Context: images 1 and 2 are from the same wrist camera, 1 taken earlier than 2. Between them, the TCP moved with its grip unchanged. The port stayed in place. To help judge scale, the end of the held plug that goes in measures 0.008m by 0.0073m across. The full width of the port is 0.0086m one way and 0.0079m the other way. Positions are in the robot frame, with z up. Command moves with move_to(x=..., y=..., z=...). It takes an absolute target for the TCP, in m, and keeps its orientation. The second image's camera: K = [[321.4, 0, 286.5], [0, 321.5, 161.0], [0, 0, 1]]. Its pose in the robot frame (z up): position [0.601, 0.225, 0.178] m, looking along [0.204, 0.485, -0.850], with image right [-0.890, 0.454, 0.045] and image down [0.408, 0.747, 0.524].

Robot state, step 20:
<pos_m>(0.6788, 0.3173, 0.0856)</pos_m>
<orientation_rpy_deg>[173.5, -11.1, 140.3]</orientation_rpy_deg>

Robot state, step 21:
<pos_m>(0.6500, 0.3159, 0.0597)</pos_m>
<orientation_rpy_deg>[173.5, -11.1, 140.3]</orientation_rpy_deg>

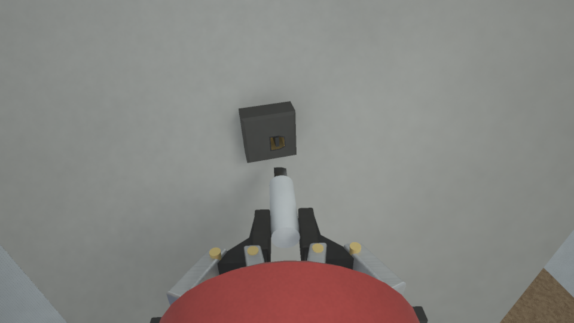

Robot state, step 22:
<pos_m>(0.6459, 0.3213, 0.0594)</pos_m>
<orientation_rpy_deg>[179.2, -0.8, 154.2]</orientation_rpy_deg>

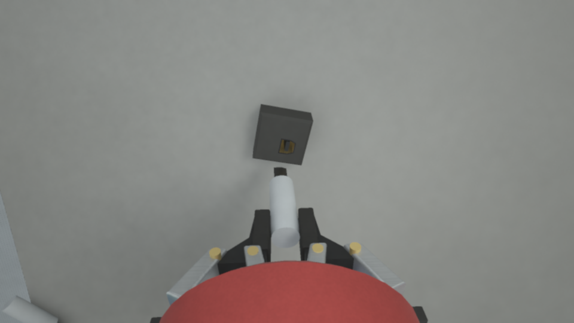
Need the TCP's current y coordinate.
0.3213
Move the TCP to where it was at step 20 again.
move_to(x=0.6788, y=0.3173, z=0.0856)
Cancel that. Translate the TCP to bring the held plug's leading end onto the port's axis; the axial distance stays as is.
move_to(x=0.6361, y=0.3120, z=0.0594)
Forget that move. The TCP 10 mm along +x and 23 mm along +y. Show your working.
Now at (0.6459, 0.3213, 0.0594)
Move by (0.0100, 0.0230, 0.0000)
x: 0.6459 + 0.0100 = 0.6559
y: 0.3213 + 0.0230 = 0.3443
z: 0.0594 + 0.0000 = 0.0594
Final answer: move_to(x=0.6559, y=0.3443, z=0.0594)
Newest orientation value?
[179.2, -0.8, 154.2]
